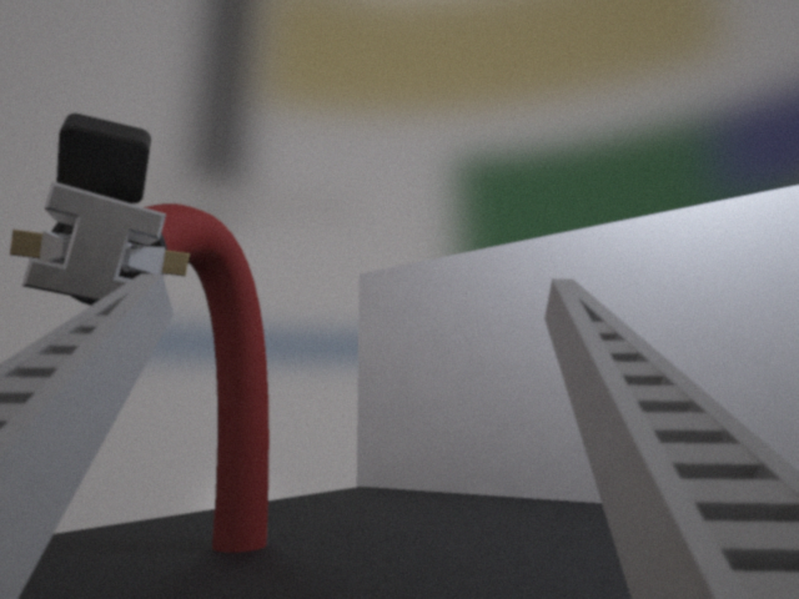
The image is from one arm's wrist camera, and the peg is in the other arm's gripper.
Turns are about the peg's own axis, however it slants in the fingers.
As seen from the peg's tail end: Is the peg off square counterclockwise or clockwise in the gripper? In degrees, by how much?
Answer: 7° counterclockwise
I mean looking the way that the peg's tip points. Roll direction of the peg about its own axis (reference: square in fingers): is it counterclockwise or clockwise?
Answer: counterclockwise
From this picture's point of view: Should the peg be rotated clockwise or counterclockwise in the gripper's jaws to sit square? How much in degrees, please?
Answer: 7° counterclockwise
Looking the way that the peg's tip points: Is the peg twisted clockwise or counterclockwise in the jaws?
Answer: counterclockwise
